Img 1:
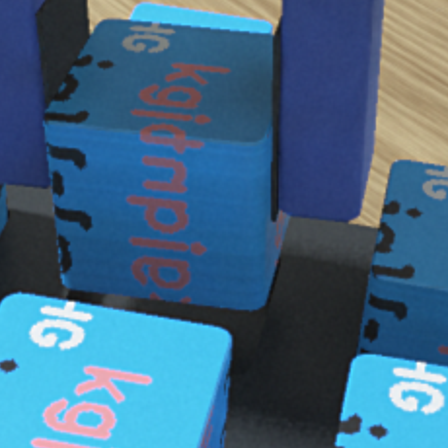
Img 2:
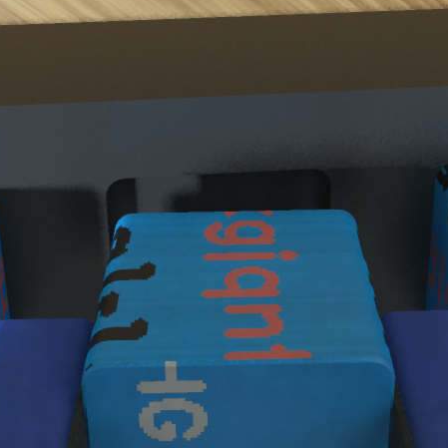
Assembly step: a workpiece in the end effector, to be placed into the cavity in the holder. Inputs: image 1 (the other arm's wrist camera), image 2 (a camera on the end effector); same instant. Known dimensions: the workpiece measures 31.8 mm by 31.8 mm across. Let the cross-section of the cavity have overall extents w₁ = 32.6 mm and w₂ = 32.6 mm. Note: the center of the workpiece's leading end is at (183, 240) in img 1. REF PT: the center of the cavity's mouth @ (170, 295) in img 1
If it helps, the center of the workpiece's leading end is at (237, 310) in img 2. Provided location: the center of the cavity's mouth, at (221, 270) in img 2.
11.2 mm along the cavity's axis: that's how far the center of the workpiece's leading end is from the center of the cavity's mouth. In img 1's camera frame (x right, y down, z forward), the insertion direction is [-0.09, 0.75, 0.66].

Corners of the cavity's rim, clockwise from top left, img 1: (100, 221), (283, 253), (248, 377), (45, 342)
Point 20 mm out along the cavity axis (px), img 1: (174, 196)
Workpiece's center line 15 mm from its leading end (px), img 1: (179, 161)
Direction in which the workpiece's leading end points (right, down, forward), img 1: [-0.03, 0.76, 0.65]
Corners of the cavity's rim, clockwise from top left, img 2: (104, 179), (331, 167), (326, 351), (118, 365)
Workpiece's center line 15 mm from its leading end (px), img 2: (238, 386)
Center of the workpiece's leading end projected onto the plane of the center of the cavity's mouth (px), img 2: (231, 264)
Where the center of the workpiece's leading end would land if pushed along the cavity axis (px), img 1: (180, 293)
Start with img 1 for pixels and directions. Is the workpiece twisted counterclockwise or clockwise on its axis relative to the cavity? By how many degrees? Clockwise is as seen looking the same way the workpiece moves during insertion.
0 deg
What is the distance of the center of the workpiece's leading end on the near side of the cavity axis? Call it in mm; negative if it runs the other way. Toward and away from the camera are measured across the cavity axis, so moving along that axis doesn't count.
-0.5
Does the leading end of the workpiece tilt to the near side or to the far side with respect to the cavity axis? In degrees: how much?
1 deg to the near side
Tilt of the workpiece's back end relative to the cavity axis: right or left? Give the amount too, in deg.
4 deg left
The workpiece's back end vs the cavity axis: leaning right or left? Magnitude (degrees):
4 deg left
